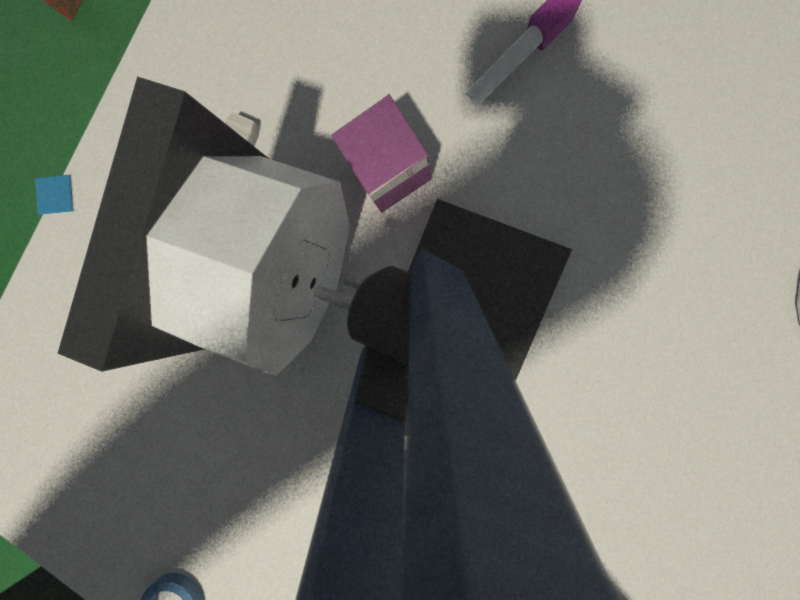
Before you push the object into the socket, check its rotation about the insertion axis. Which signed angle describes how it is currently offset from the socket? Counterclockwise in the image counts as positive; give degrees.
+19.7°
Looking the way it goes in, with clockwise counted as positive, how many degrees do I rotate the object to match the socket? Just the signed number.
+19.7
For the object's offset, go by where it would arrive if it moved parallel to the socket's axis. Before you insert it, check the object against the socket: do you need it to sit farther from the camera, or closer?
Farther
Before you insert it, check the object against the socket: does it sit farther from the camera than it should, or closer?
Closer
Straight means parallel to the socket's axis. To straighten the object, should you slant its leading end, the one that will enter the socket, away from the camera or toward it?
toward
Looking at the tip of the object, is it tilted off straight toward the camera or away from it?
Away
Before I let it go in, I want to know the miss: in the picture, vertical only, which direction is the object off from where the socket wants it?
Up
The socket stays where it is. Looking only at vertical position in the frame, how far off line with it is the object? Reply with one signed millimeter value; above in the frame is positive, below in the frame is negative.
+2.9 mm
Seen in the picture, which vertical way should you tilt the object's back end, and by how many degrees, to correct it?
Up, 2.8°
